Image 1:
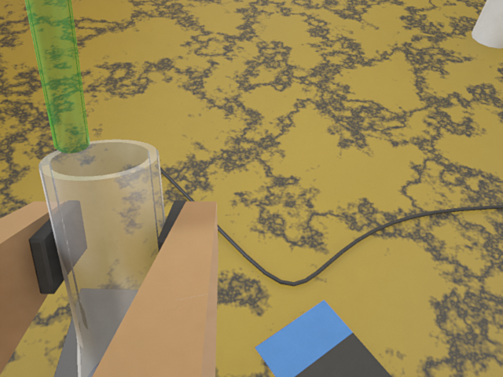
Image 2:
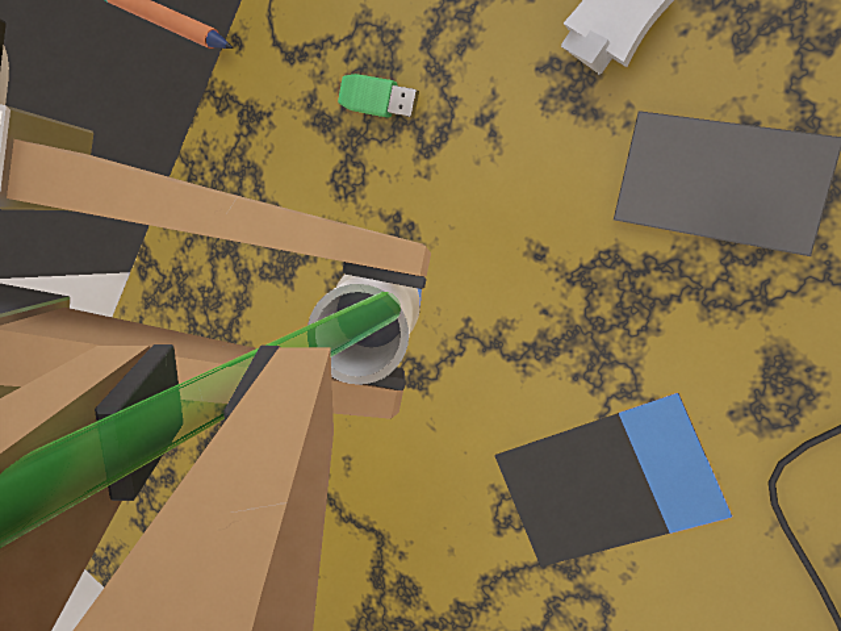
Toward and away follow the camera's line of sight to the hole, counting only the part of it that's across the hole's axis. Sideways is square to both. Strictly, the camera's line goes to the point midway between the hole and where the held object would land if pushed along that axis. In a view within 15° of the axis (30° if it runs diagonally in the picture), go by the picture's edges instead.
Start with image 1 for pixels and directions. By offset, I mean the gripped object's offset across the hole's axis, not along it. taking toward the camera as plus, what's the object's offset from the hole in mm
-5.9 mm
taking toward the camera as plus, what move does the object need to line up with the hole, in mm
+5.9 mm
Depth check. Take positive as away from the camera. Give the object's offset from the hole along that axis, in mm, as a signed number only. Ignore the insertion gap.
+5.9
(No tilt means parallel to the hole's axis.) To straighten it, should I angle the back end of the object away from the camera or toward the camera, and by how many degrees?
Away from the camera, 20 degrees
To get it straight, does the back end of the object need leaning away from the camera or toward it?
Away from the camera
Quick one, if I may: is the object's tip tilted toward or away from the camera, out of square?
Away
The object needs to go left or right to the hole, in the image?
Right
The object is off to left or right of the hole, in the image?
Left
